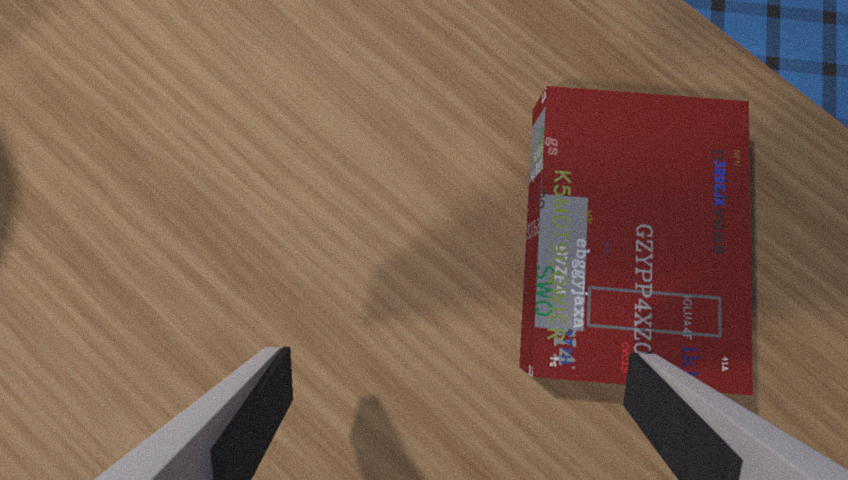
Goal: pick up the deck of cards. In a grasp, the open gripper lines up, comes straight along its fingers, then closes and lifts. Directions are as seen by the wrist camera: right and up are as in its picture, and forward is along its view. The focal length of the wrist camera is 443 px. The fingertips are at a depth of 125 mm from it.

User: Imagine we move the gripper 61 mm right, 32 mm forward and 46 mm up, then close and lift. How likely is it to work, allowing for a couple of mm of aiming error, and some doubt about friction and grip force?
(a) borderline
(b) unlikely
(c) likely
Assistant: c

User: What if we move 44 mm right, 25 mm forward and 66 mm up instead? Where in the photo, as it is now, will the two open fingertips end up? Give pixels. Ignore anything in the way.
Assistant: [443, 156] and [721, 160]

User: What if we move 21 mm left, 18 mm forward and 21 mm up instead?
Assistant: [245, 292] and [535, 297]

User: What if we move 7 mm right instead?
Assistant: [315, 372] and [648, 379]

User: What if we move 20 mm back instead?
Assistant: [267, 398] and [664, 406]

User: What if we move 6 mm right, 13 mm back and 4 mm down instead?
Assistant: [303, 402] and [674, 409]

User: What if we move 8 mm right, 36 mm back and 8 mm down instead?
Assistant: [280, 468] and [747, 477]
